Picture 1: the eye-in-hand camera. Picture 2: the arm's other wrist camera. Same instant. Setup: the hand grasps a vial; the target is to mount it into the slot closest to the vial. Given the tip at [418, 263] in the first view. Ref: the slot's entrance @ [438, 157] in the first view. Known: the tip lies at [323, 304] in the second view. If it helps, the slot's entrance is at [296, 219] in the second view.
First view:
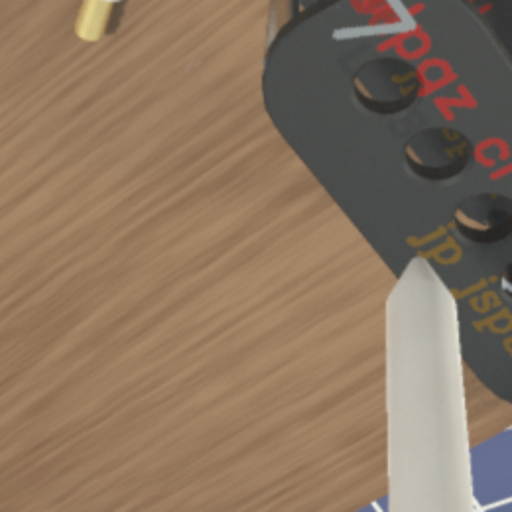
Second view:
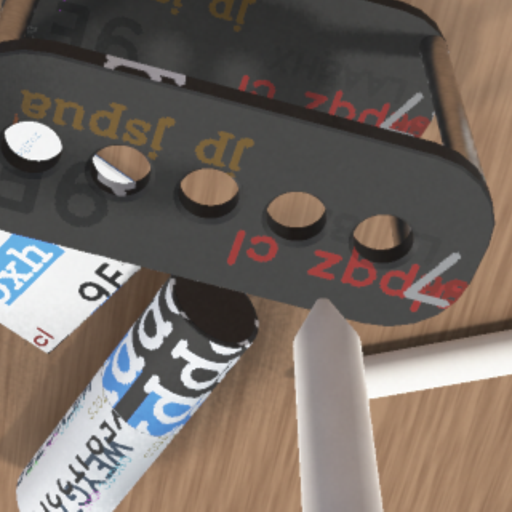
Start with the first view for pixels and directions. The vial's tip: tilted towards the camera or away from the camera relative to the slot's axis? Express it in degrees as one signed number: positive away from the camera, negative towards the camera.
-1
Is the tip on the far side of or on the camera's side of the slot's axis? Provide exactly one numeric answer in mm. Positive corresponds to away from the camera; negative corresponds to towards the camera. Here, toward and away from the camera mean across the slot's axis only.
0.1
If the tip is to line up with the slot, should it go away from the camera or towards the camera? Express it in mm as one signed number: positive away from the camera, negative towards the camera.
-0.1
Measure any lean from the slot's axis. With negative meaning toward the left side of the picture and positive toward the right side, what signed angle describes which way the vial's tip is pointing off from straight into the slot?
+2°
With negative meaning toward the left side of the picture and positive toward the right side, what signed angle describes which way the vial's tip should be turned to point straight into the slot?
-2°
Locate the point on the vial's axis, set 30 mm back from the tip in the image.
[429, 464]
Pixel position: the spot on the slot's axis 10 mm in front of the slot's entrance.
[444, 201]
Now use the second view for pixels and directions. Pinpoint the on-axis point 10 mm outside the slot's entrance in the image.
[298, 264]
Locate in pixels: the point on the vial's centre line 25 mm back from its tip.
[337, 456]
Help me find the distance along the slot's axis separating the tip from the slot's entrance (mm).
21.6 mm
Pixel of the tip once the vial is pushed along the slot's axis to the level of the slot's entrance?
[316, 202]
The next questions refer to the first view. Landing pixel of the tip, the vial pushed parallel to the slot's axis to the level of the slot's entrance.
[407, 161]
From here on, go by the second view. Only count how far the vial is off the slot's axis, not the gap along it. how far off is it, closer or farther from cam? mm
closer, 3.2 mm
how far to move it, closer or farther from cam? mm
farther, 3.2 mm
